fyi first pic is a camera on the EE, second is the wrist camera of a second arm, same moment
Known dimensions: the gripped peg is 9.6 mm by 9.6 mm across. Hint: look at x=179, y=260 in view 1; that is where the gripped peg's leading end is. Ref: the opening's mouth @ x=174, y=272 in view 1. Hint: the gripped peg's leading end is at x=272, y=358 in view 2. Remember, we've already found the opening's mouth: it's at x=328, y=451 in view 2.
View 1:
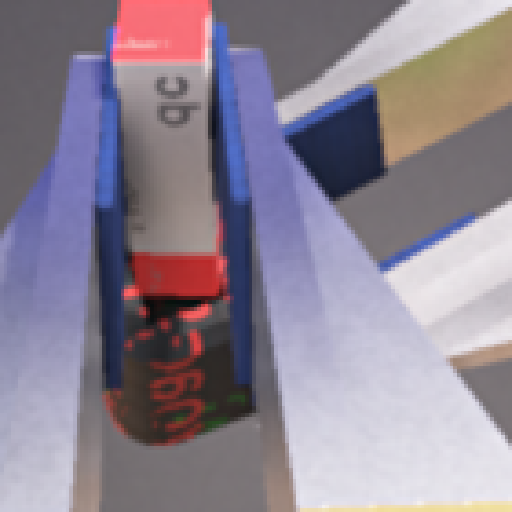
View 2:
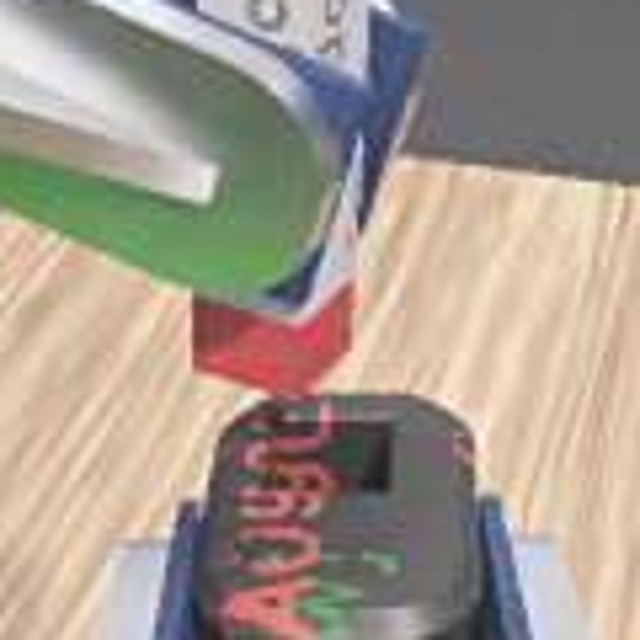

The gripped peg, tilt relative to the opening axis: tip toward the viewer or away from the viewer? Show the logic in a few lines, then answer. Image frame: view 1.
If it were straight, the gripped peg would be seen about 36° from end-on
It's seen about 40° from end-on
Its back end leans 40 - 36 = 4° away from the viewer, so its tip points toward the viewer
So: toward

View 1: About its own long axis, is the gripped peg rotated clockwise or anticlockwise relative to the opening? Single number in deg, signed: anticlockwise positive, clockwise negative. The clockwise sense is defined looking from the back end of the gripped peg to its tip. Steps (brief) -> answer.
Across its tip, its midline runs from x=140, y=259 to x=219, y=261
Matched to the opening, that would run from x=142, y=273 to x=216, y=247
So it's rolled about 24° clockwise
So: -24

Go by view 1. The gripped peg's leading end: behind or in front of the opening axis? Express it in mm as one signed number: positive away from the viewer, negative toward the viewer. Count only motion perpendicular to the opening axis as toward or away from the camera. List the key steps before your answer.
View 1: tip at x=179, y=260, opening at x=174, y=272
View 2: tip at x=272, y=358, opening at x=328, y=451
Let g be the gap along the axis, d the offset away from view 1's camera, and s the offset to the right in view 1
s ≈ 0.7 mm
In view 1 it looks 1.3 mm out along the axis: 0.58 g + 0.81 d = 1.3
In view 2 it looks 7.5 mm out along the axis: 0.82 g - 0.22 d - 0.52 s = 7.5
Solving: g = 8.4 mm, d = -4.4 mm
So: -4.4
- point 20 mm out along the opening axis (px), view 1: x=170, y=164
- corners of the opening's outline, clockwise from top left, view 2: x=272, y=416, x=390, y=417, x=388, y=488, x=261, y=487
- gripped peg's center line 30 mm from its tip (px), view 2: x=284, y=13
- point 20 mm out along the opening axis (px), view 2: x=321, y=236
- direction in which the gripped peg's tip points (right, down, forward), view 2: [-0.04, 0.93, 0.35]
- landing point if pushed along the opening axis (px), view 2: x=276, y=446
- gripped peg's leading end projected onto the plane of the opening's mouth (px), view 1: x=181, y=304

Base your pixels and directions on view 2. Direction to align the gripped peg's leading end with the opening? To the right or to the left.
right

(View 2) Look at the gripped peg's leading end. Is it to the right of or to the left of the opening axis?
left
